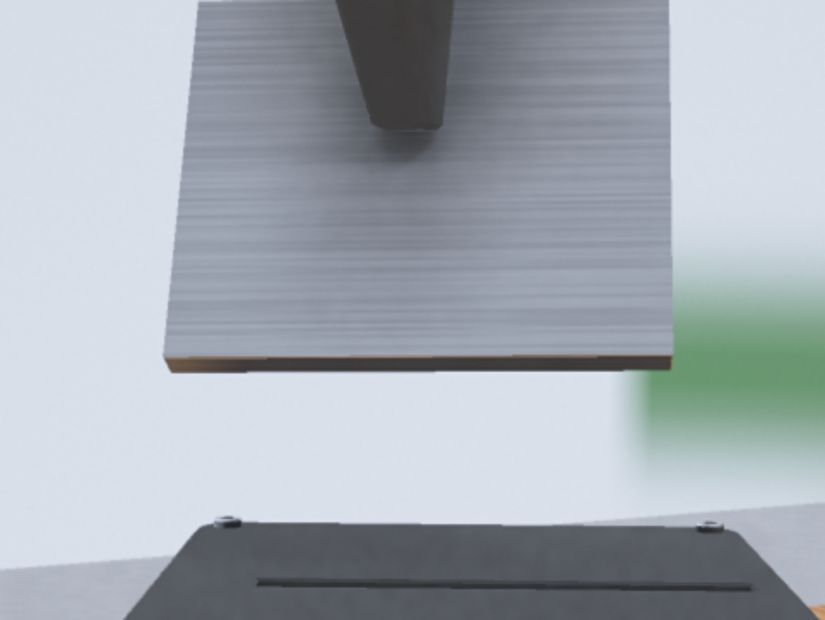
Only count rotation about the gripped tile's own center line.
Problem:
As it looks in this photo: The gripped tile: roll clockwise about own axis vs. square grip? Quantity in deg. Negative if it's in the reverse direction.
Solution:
23

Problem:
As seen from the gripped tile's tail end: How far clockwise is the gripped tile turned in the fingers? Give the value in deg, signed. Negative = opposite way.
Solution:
-23

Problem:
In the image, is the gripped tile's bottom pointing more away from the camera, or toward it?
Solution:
toward

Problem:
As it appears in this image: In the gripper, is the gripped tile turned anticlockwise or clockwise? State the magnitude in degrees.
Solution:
23° clockwise
